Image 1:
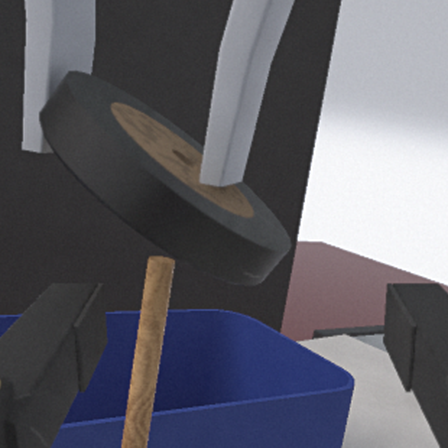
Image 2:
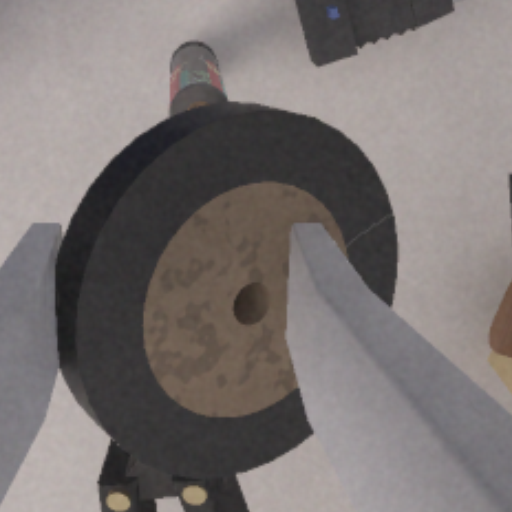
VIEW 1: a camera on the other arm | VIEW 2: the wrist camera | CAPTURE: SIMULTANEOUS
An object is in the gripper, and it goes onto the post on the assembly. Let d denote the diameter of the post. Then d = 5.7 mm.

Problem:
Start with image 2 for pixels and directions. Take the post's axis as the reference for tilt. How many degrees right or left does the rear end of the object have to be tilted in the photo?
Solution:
30° left.
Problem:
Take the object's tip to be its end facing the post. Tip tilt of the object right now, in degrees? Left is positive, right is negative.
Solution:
+30°
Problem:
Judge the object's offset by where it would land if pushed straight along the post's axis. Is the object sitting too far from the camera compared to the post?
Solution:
Yes
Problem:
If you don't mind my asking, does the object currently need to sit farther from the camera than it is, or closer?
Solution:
closer
